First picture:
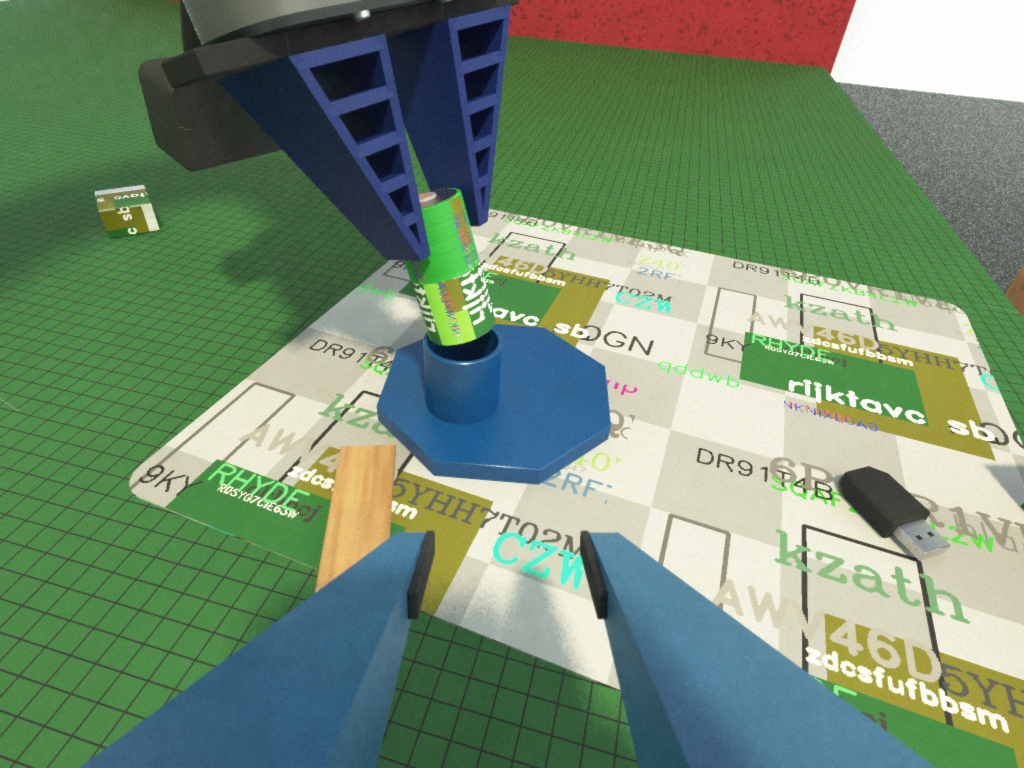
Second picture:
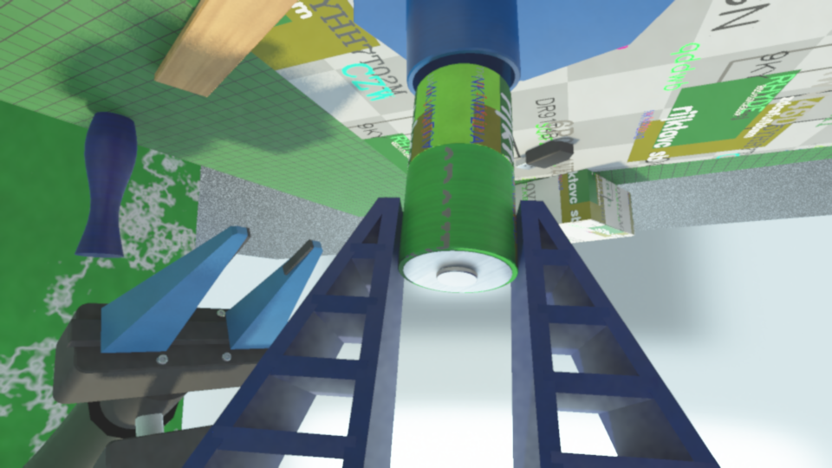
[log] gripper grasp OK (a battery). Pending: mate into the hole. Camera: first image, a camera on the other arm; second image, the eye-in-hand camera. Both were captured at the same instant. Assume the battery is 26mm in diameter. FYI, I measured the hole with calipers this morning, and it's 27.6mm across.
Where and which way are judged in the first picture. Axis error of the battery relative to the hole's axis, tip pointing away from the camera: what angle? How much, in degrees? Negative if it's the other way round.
-9
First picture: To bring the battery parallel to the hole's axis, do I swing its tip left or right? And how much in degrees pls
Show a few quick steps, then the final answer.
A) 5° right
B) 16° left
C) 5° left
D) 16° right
Tip at [462, 329]
50 mm back along its center line: [423, 199]
If it were straight, that would be at [463, 202]
The difference has a component of 40.5 px left
At about 3.0 px/mm, that's 40.5 / 3.0 = 13.5 mm
Its back end leans asin(13.5 / 50) = 16° that way, so its tip points right
So: B
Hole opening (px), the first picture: [462, 339]
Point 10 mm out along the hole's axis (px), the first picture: [462, 318]
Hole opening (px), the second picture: [463, 82]
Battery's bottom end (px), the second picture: [462, 101]
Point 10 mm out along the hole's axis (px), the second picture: [464, 117]
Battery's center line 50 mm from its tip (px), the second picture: [457, 273]
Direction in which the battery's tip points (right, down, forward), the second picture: [0.07, -0.89, 0.45]
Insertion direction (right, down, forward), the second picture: [-0.01, -0.99, 0.16]
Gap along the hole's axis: 5.3 mm
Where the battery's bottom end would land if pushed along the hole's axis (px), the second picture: [461, 83]
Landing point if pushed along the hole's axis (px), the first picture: [462, 340]
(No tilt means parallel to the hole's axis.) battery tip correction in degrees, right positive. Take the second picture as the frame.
-3
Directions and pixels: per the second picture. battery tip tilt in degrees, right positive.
3
